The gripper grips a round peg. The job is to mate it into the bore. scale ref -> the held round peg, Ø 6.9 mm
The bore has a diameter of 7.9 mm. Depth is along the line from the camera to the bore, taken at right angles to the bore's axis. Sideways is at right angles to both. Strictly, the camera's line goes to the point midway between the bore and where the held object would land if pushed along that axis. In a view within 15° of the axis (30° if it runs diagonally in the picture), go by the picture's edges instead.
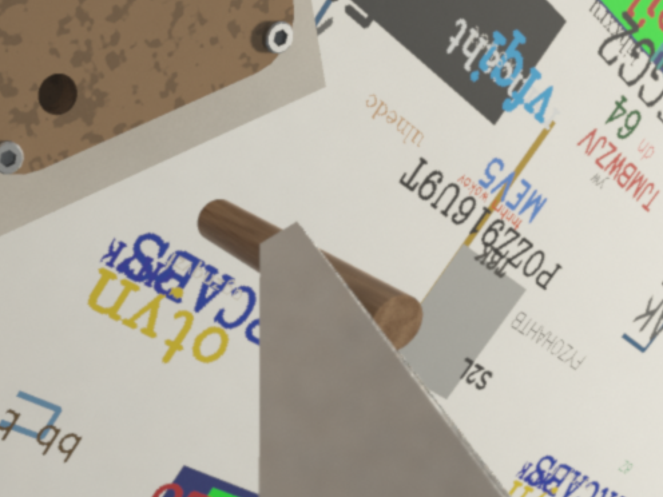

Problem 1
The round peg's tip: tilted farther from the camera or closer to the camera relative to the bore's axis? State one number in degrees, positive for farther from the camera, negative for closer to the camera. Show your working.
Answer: If it were straight, the round peg would be seen about 36° from end-on
It's seen about 34° from end-on
Its back end leans 36 - 34 = 2° closer to the camera, so its tip points farther from the camera
Answer: 2

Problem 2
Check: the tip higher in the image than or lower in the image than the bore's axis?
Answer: lower

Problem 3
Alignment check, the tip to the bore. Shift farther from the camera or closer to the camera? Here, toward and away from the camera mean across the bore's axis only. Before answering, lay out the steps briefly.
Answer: Tip at (216, 220), bore at (57, 94)
Gap along the axis ≈ 38.7 mm
Pushed straight in, it lands at (119, 159)
Its miss has a component of 85.8 px farther from the camera
Scale that way ≈ 4.67 px/mm
Offset = 85.8 / 4.67 = 18.4 mm
Answer: closer

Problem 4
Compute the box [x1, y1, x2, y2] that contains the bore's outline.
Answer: [37, 73, 77, 115]

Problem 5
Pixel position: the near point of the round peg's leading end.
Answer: (200, 210)

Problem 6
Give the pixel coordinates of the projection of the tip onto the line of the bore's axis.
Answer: (144, 140)

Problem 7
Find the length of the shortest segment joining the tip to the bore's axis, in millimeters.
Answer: 19.0

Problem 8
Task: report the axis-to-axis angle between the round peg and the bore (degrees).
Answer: 2
